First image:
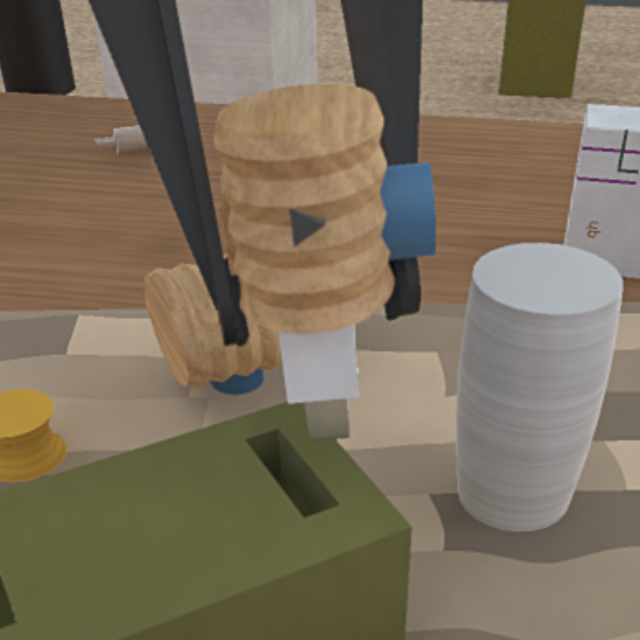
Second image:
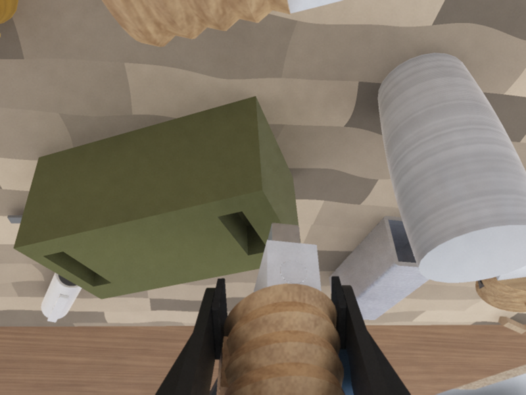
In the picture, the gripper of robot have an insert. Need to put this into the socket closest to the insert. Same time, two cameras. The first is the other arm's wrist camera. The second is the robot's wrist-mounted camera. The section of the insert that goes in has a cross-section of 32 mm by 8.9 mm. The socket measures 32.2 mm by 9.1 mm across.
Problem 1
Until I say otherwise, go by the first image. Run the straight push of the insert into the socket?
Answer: Not yet. Tilt the insert's tail end 5 deg right and 9 deg to the near side, pivoting on its tip. Roll it 27 deg counterclockwise, as seen from its tail end. Shift the insert 10 mm left and 9 mm to the near side. Then guide it straight in.
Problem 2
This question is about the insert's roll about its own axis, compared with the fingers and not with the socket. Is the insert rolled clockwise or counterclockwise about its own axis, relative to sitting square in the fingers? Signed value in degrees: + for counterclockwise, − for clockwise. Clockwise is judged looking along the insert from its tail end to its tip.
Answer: -11
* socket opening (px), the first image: [290, 470]
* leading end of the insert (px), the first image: [329, 407]
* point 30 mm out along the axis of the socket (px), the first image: [284, 361]
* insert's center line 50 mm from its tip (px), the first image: [305, 189]
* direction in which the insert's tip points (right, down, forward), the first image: [0.09, 0.84, 0.54]
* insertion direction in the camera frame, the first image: [0.01, 0.75, 0.66]
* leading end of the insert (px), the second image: [276, 251]
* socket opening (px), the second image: [245, 235]
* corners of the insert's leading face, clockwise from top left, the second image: [272, 222], [297, 225], [280, 277], [258, 275]
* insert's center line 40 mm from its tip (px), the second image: [279, 364]
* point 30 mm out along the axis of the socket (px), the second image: [248, 312]
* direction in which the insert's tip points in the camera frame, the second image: [0.00, -0.73, 0.69]
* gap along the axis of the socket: 11 mm
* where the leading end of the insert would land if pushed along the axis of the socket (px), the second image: [274, 223]
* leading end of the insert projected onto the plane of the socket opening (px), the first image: [330, 446]
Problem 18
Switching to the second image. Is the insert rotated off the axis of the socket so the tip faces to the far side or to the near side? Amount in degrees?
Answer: far side, 9 deg
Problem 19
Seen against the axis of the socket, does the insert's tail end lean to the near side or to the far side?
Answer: near side
